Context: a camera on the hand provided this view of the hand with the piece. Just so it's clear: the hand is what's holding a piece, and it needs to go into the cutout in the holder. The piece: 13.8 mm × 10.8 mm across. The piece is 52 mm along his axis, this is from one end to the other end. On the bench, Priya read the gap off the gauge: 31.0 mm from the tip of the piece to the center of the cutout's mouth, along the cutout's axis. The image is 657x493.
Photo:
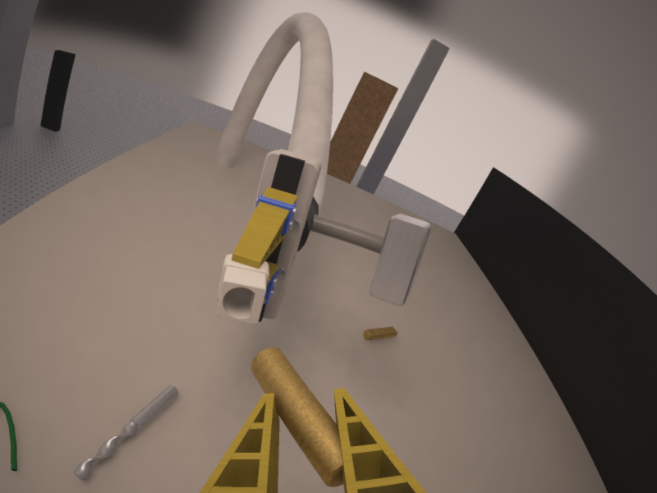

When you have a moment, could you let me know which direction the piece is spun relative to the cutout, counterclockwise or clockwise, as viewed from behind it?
Counterclockwise
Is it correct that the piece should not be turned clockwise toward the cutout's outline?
No
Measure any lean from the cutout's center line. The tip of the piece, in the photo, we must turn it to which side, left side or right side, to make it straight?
right
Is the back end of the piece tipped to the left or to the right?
right
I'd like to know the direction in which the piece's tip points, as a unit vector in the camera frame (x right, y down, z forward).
[-0.53, -0.43, 0.73]
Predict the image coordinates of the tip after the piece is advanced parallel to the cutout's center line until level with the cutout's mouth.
(265, 315)
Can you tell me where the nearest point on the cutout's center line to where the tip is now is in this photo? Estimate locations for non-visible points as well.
(237, 347)
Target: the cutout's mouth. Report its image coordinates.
(240, 303)
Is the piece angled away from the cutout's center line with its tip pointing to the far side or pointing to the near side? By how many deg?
near side, 4°
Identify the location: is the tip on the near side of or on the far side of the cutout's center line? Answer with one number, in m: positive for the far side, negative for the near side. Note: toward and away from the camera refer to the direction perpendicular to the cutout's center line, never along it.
+0.0056
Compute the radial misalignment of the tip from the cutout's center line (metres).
0.0123 m
